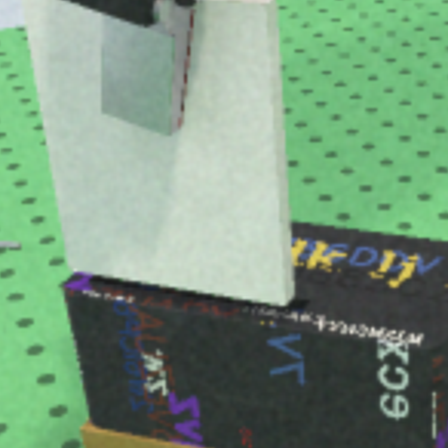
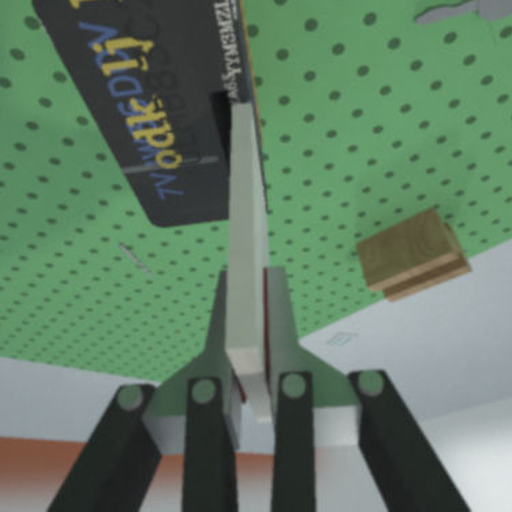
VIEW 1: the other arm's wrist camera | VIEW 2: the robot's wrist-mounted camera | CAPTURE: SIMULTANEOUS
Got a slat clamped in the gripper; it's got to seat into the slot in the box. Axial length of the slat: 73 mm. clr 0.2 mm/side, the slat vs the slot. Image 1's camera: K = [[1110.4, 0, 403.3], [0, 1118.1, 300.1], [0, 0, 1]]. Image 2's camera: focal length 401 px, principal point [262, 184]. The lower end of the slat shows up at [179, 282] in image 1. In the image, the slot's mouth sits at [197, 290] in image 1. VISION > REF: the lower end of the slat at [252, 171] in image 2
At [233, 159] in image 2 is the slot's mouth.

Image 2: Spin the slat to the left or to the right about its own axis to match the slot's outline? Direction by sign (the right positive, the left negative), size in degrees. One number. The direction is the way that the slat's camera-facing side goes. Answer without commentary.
-1

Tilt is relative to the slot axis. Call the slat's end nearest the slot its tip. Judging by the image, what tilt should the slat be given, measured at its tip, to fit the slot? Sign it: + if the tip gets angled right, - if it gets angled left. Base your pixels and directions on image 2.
-2°

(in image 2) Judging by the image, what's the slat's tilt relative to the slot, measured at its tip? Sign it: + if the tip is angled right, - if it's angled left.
2°

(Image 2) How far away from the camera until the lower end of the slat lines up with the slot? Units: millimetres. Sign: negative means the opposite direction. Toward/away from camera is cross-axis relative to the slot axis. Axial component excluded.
0

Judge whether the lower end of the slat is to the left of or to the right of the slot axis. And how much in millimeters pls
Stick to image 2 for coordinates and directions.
Right, 6 mm
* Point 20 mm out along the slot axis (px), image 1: [187, 221]
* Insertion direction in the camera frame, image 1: [0.01, 0.84, 0.54]
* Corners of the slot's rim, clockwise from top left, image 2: [208, 92], [227, 90], [252, 208], [238, 210]
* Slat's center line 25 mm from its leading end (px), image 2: [253, 228]
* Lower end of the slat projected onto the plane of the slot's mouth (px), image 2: [251, 159]
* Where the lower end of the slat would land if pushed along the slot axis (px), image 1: [182, 303]

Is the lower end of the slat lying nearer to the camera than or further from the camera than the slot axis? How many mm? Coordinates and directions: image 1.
Nearer, 5 mm
